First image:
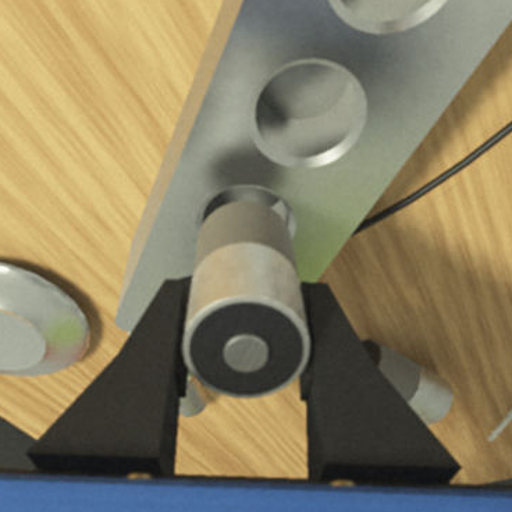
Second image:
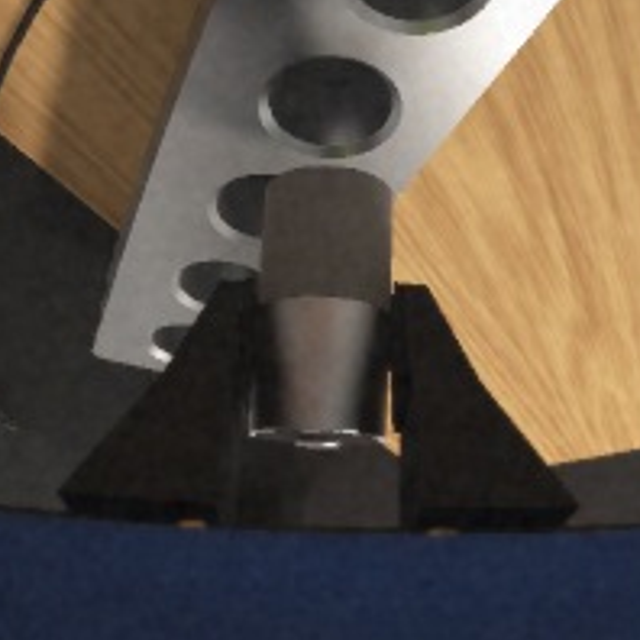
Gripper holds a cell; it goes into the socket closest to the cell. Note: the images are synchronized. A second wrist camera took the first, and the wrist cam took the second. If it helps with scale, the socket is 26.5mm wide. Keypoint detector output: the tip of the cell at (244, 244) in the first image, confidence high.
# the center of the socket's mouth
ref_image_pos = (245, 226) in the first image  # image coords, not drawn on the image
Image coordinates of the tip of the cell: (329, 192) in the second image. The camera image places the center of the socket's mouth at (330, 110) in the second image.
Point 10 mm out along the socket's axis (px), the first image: (245, 248)
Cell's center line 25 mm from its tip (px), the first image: (245, 290)
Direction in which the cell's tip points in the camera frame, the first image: [0.02, -0.54, 0.84]
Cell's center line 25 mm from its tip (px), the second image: (323, 310)
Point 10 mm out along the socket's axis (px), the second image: (329, 143)
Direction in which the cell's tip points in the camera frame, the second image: [0.05, -0.97, 0.24]
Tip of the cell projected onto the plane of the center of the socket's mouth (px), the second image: (330, 134)
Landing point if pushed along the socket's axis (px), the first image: (245, 207)

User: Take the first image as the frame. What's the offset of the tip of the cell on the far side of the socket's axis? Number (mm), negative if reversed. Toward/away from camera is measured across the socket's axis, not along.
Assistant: -7

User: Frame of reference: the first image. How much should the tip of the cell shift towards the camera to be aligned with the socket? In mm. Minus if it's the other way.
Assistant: -7

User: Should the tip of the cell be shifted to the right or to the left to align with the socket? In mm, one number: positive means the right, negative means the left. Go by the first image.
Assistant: 0

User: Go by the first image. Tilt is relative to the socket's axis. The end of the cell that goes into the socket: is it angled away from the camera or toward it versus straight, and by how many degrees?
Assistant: Away from the camera, 15.8°

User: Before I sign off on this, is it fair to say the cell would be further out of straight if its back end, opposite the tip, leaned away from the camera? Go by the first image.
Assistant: No
